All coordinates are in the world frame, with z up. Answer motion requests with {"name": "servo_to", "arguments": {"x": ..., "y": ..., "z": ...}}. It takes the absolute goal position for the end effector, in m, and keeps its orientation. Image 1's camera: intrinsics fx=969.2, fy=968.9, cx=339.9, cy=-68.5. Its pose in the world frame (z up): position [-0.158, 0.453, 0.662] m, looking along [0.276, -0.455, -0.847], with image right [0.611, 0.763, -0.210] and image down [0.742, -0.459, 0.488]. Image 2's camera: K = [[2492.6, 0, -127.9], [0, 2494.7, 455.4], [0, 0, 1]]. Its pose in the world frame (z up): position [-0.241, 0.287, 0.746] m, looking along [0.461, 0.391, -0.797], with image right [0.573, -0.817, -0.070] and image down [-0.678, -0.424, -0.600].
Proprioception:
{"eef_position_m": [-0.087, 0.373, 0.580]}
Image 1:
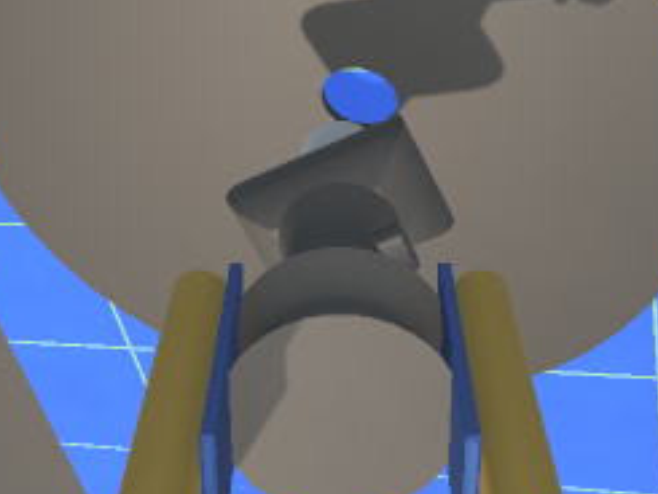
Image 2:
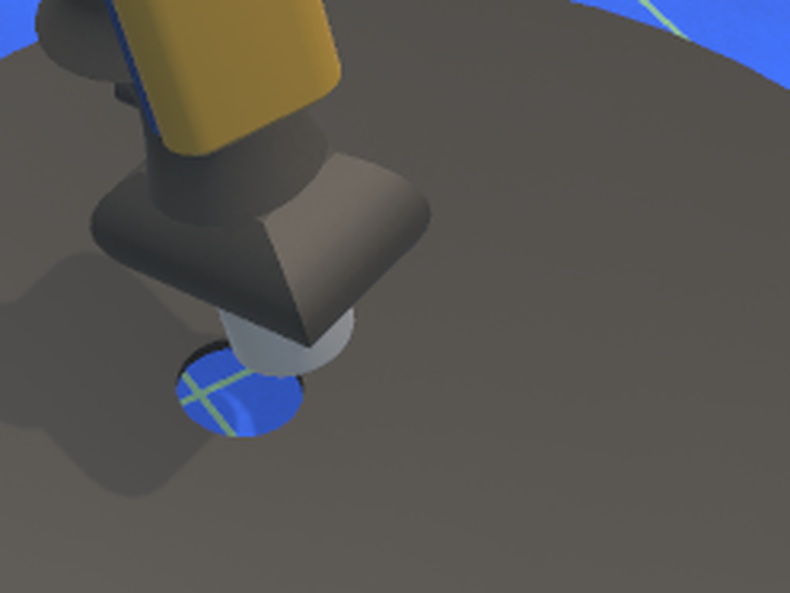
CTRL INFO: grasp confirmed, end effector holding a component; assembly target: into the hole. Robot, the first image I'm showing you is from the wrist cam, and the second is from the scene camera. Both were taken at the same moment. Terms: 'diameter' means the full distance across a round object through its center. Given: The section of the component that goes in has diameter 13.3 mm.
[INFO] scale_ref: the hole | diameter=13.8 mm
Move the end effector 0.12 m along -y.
{"name": "servo_to", "arguments": {"x": -0.087, "y": 0.253, "z": 0.580}}

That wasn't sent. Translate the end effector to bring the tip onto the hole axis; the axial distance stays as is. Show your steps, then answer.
Now at [-0.087, 0.373, 0.580]
Move by [-0.003, 0.004, 0.000]
x: -0.087 - 0.003 = -0.090
y: 0.373 + 0.004 = 0.377
z: 0.580 + 0.000 = 0.580
=> {"name": "servo_to", "arguments": {"x": -0.090, "y": 0.377, "z": 0.580}}
